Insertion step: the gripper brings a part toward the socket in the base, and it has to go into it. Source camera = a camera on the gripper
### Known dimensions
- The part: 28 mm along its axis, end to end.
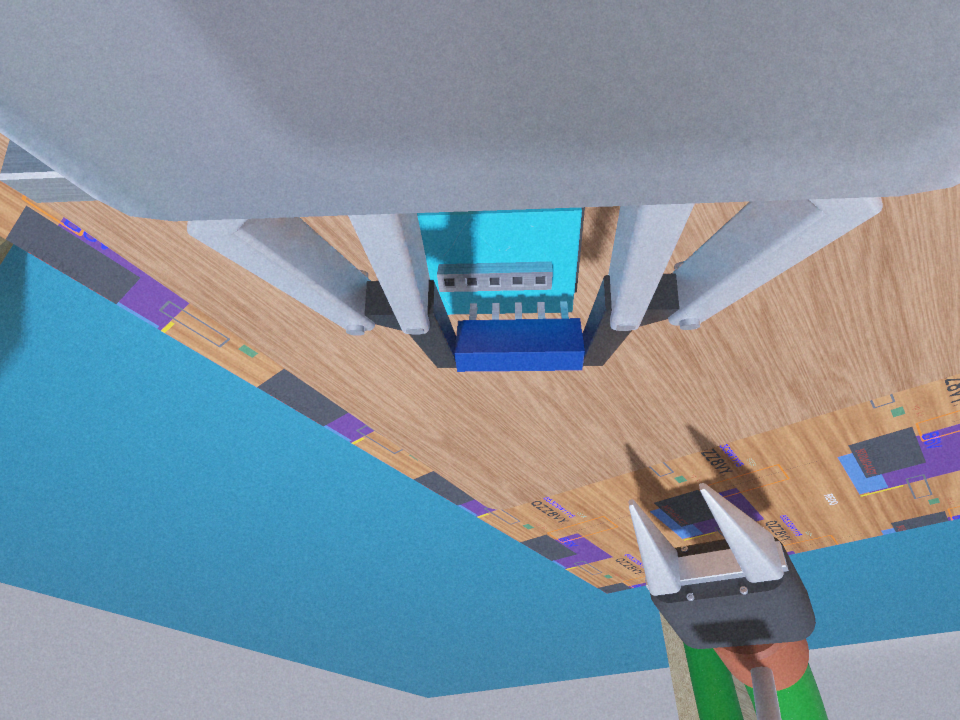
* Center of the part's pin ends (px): (518, 305)
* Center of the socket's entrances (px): (494, 282)
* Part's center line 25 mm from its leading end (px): (518, 355)
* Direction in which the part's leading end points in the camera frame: [0.04, -0.73, 0.68]
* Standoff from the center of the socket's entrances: 2.2 mm
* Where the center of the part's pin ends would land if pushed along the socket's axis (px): (518, 301)
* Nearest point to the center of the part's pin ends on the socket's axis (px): (494, 286)
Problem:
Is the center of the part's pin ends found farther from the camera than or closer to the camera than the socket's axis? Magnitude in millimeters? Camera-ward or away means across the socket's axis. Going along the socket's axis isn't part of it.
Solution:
Farther, 8.6 mm
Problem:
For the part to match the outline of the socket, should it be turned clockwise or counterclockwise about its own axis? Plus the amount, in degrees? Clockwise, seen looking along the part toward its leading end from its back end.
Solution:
Clockwise, 0.1°
